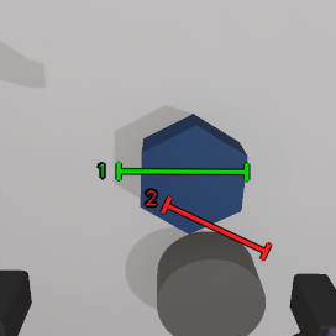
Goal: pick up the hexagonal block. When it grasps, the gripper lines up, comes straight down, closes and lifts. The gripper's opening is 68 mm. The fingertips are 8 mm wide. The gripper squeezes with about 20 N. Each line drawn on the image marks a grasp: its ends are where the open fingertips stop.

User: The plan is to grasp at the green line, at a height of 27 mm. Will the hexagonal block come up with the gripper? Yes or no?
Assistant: No
